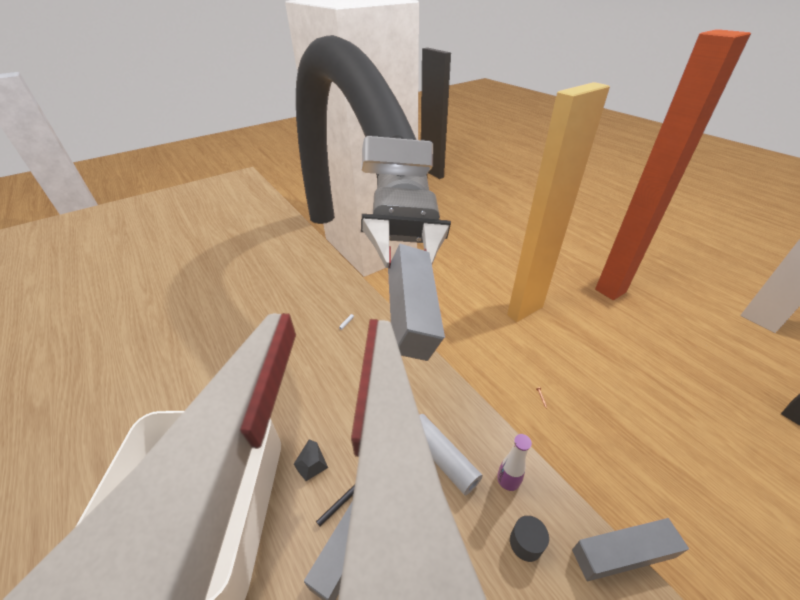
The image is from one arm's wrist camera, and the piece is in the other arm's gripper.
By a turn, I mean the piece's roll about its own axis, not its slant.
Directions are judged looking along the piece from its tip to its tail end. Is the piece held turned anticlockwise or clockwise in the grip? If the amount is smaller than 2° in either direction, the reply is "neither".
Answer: clockwise
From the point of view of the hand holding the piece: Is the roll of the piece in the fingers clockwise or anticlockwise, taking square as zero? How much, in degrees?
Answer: anticlockwise, 15°
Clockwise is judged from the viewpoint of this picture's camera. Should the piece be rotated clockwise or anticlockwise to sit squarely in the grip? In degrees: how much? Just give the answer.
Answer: anticlockwise, 15°
